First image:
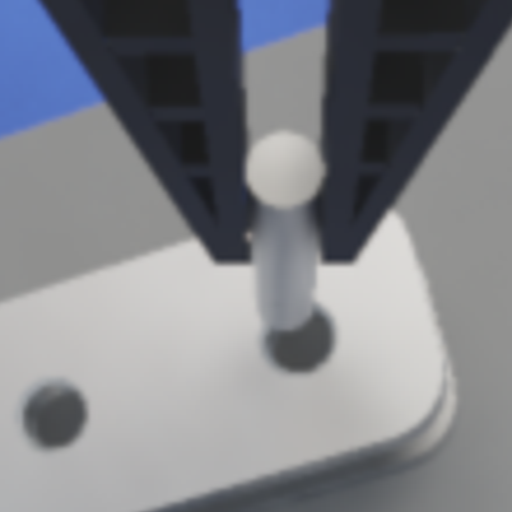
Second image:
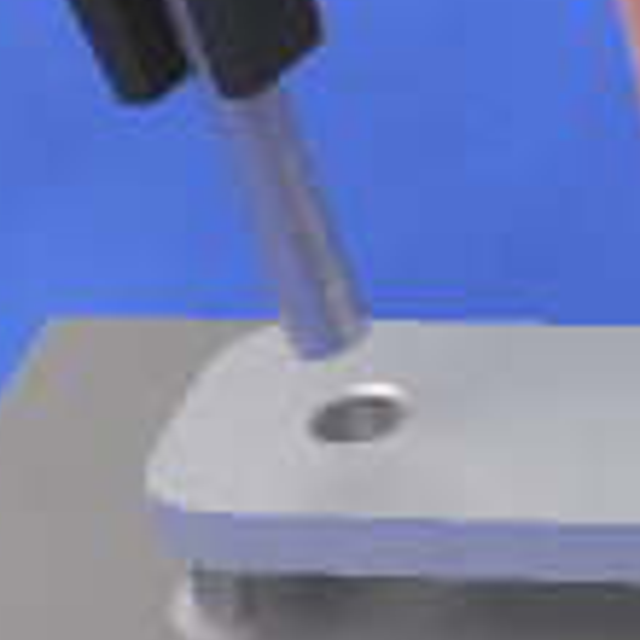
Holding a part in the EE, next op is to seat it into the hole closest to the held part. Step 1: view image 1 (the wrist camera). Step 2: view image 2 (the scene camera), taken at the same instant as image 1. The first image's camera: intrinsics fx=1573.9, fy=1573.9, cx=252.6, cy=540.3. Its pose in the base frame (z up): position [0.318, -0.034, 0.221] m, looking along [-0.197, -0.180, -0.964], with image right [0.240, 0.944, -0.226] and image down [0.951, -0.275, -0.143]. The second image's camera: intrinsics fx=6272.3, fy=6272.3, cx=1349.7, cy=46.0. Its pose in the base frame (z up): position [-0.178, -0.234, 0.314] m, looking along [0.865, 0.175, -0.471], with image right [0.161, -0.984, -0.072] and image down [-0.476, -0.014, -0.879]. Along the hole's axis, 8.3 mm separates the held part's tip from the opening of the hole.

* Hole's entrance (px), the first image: x=298, y=337
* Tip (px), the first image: x=284, y=301
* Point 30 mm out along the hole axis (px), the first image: x=240, y=259
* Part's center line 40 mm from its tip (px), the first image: x=284, y=179
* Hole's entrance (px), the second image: x=357, y=413
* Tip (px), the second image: x=330, y=341
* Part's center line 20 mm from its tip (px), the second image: x=256, y=131
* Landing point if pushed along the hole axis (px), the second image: x=344, y=424
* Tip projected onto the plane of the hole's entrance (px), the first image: x=298, y=321
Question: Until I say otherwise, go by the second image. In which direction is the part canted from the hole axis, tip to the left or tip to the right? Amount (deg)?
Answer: Right, 9°
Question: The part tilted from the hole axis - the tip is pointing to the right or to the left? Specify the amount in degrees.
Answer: Right, 9°
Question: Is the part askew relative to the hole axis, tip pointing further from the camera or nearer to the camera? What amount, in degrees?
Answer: Nearer, 8°
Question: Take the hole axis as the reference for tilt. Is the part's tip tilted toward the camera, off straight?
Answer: Yes.
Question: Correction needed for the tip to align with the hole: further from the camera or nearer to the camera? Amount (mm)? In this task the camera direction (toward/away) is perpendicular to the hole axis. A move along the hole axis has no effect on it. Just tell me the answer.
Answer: Further, 1.5 mm
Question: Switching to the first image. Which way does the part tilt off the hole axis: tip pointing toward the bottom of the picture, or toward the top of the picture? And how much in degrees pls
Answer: Up, 1°
